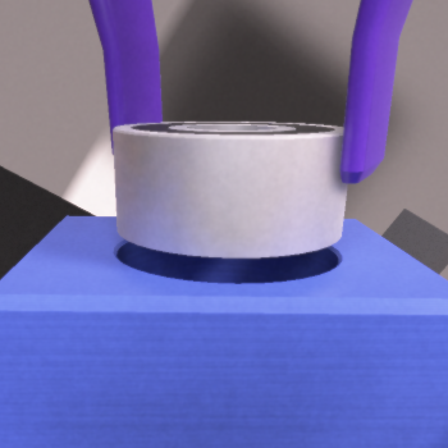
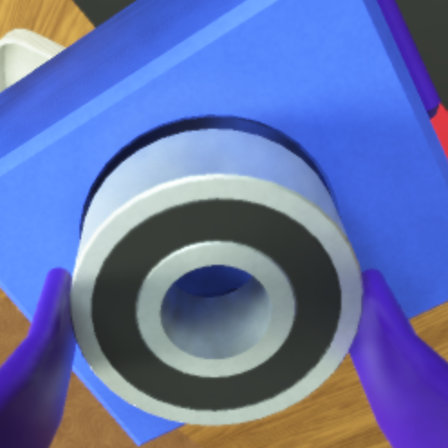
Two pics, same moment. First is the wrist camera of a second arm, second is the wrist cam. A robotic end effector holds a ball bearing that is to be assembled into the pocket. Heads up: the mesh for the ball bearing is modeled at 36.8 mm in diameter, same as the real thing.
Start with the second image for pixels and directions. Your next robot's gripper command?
It's lined up and straight, so guide it straight in.
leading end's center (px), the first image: x=227, y=227
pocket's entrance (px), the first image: x=226, y=249
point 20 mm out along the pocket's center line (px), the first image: x=231, y=123
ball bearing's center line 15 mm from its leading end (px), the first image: x=231, y=131
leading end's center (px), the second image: x=210, y=255
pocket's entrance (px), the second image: x=209, y=242
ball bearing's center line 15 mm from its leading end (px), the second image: x=215, y=311
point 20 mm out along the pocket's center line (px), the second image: x=216, y=318
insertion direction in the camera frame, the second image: [0.01, -0.55, 0.83]
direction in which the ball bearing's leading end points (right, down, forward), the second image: [0.01, -0.54, 0.84]
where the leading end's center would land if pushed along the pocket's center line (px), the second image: x=209, y=242
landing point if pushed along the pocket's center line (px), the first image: x=226, y=249
